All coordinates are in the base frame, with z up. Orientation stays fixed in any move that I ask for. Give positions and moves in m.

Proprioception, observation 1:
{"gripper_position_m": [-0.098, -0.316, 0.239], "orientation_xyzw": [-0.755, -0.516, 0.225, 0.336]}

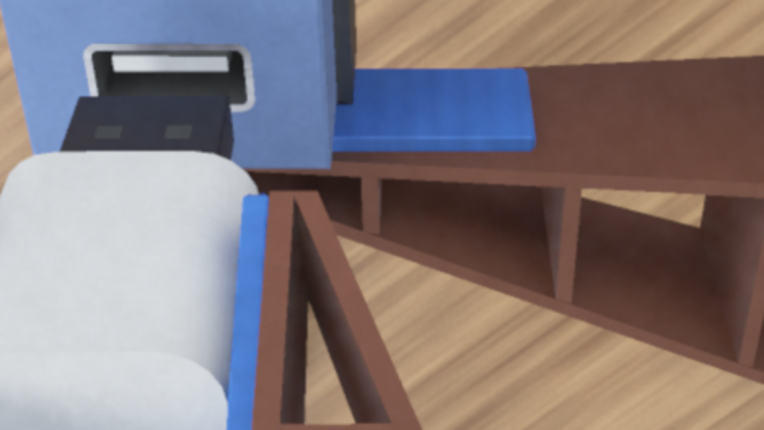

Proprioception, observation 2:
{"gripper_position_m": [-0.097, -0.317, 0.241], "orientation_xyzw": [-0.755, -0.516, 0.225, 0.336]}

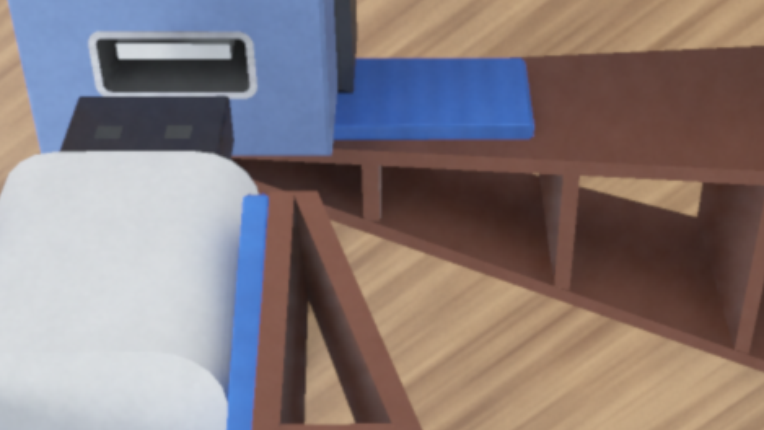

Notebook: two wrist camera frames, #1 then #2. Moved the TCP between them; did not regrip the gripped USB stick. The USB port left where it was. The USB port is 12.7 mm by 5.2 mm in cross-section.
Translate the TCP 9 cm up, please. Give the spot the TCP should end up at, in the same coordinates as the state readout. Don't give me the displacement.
[-0.097, -0.317, 0.331]
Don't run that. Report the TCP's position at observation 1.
[-0.098, -0.316, 0.239]
